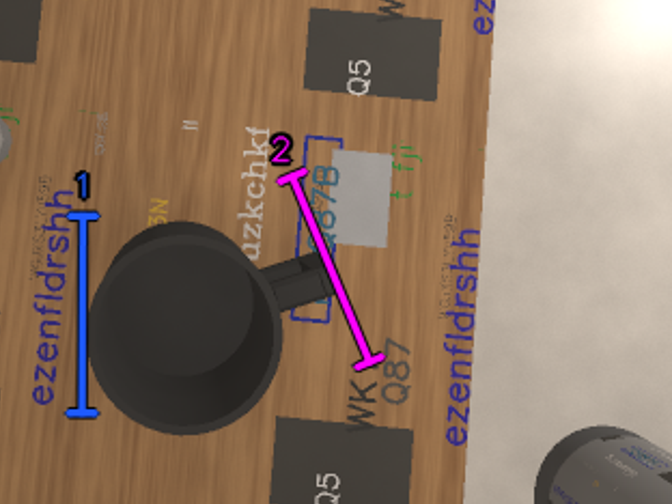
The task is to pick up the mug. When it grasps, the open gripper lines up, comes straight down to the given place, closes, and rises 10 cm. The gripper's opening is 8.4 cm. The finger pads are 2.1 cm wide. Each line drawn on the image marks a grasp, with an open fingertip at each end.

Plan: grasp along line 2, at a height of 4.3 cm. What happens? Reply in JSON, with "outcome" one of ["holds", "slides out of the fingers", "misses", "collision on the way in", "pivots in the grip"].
{"outcome": "holds"}
